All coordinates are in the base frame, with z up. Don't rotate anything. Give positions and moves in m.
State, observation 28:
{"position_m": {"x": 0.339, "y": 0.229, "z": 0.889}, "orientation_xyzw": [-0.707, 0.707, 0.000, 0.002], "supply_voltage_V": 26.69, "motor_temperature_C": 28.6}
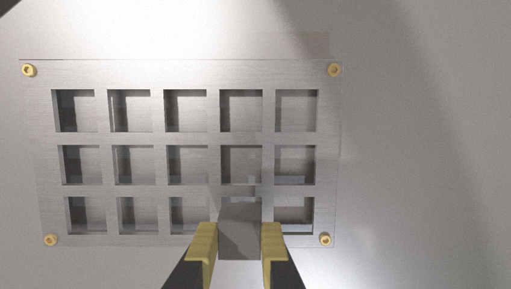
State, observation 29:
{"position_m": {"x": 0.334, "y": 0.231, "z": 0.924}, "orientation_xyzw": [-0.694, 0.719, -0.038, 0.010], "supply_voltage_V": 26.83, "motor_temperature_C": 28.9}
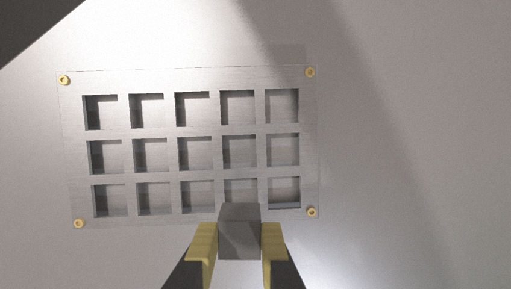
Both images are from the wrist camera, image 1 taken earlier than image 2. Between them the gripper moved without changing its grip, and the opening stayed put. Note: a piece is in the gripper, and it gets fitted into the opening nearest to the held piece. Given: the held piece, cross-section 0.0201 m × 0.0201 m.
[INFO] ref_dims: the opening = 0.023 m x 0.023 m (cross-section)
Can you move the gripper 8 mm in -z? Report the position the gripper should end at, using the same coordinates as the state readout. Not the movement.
{"x": 0.334, "y": 0.231, "z": 0.916}
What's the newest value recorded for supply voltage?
26.83 V
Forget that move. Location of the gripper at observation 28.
{"x": 0.339, "y": 0.229, "z": 0.889}
